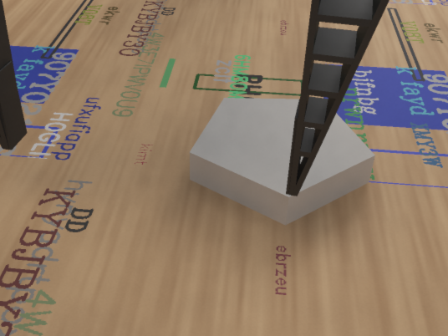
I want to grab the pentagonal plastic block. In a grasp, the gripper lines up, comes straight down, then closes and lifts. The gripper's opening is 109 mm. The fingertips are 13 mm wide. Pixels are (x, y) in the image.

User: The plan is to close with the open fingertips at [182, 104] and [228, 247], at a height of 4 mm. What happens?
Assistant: It slips out as the fingers close.
